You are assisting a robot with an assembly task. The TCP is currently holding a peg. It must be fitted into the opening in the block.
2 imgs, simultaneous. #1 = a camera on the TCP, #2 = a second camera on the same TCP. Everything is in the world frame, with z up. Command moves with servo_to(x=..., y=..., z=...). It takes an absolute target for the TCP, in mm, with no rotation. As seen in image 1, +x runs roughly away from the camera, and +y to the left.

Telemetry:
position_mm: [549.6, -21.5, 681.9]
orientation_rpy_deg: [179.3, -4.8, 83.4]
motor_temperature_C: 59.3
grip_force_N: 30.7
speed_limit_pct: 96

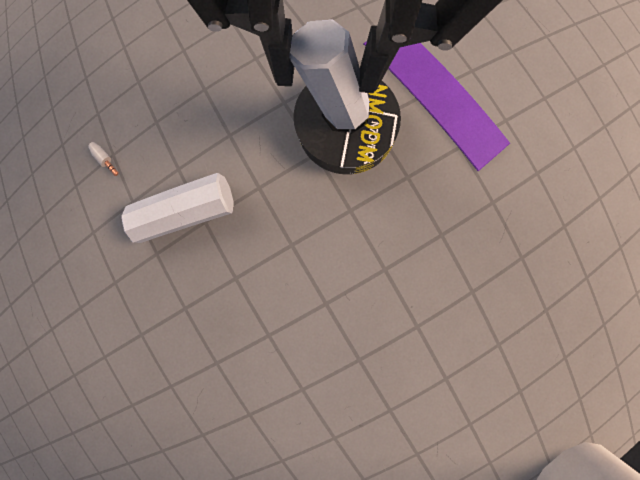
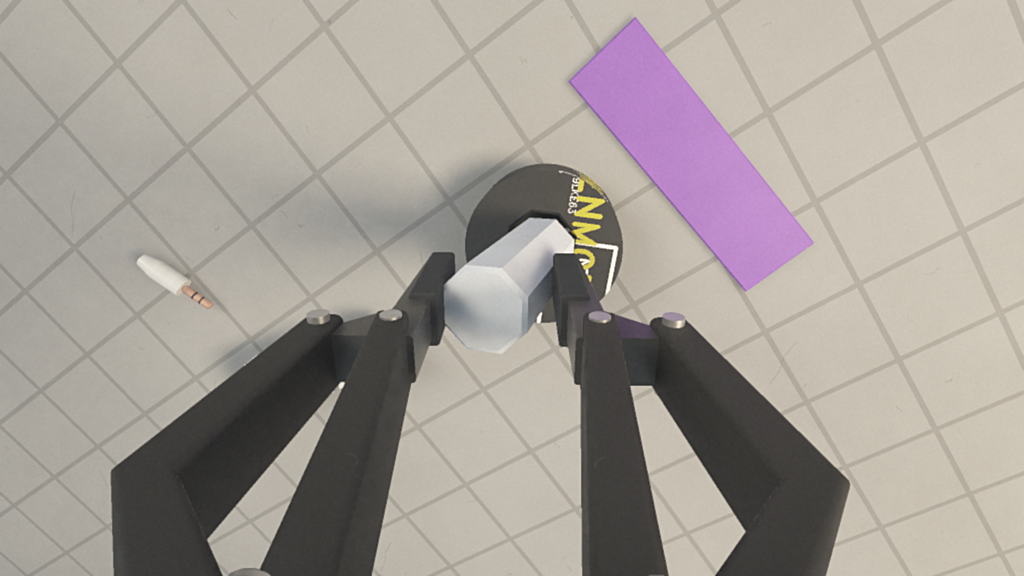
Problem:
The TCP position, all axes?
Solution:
[549.6, -21.5, 681.9]

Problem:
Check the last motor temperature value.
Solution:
59.3 C
